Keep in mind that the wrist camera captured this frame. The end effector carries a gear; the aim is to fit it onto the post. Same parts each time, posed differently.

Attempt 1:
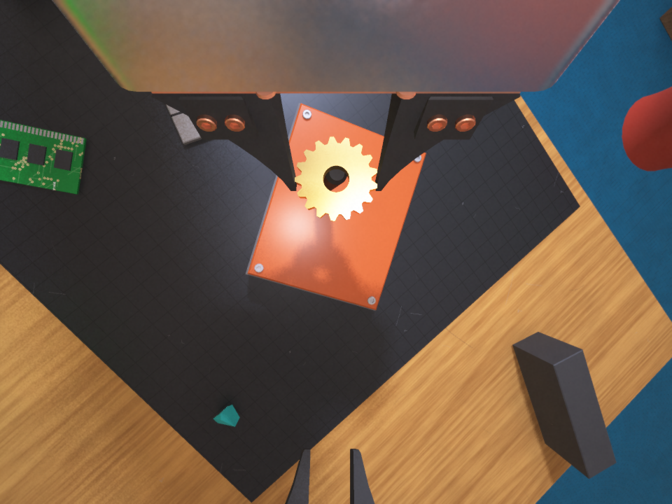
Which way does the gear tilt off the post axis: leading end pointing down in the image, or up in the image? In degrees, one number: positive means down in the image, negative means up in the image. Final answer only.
1
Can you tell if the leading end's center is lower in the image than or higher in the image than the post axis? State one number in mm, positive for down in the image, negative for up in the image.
5.0

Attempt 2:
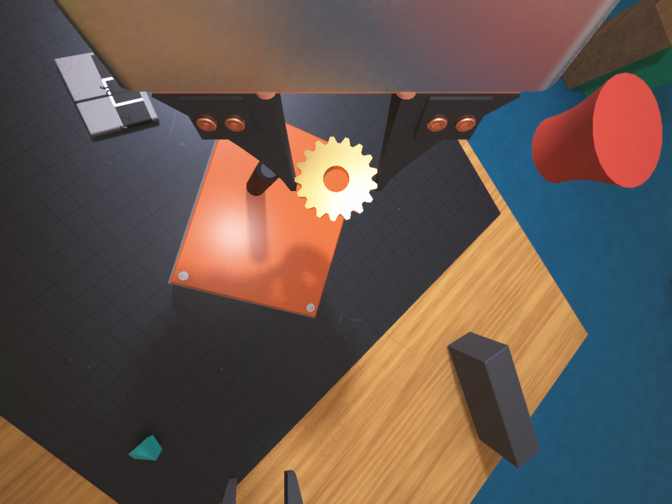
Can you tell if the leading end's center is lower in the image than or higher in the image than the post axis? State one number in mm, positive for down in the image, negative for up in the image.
4.7

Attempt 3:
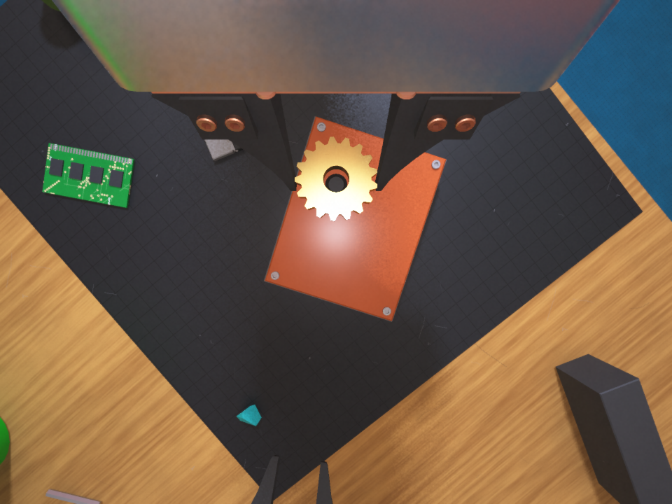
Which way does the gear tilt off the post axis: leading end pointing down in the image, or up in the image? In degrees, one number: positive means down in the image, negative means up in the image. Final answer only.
0
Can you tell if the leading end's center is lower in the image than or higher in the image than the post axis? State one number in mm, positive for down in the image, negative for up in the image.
0.0

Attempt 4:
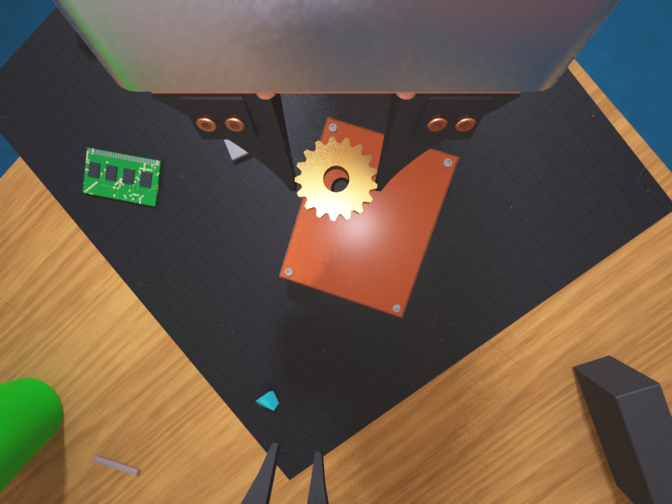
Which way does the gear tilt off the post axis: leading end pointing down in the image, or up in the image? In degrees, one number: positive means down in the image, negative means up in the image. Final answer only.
2
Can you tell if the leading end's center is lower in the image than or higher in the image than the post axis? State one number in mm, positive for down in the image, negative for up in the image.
-1.5

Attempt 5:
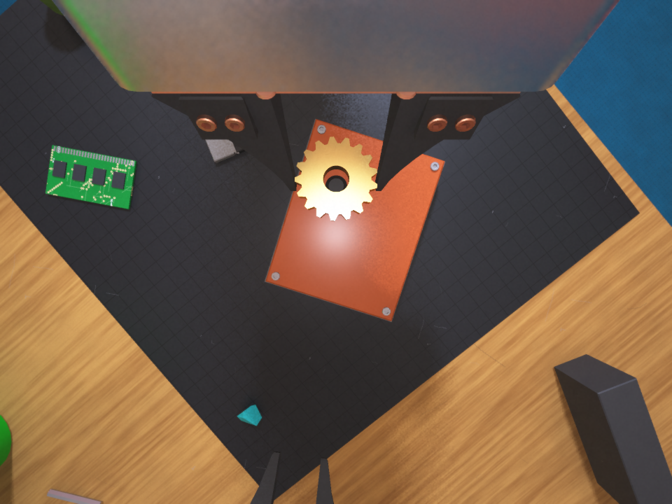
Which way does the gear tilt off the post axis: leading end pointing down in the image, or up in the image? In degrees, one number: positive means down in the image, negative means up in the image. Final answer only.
0
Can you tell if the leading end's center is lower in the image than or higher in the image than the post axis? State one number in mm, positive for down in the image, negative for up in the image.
-0.2

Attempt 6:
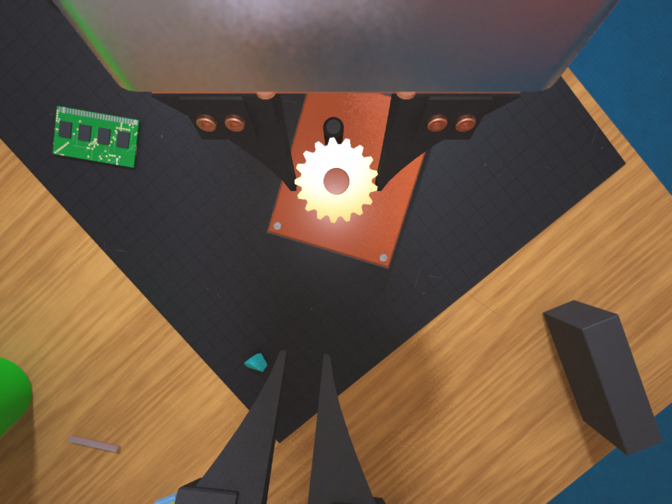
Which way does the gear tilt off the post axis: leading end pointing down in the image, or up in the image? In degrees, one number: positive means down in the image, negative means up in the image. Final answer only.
-6
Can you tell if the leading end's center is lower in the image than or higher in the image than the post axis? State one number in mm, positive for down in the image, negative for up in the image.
29.7

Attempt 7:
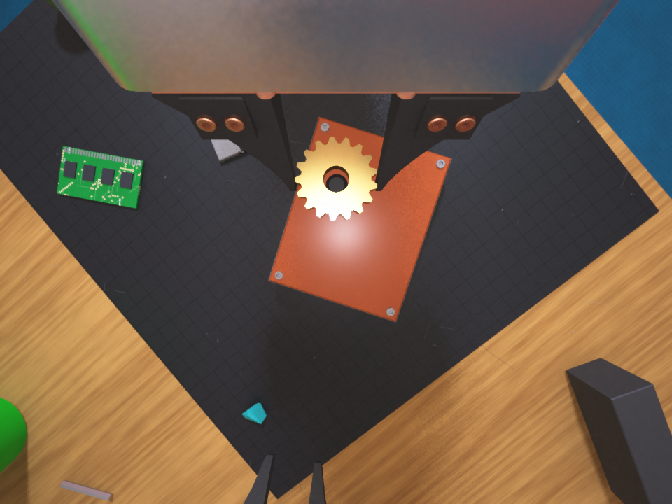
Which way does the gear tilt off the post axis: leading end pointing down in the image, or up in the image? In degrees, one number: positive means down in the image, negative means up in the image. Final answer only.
0
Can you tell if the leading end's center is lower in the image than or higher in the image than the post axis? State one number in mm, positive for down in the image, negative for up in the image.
-0.1
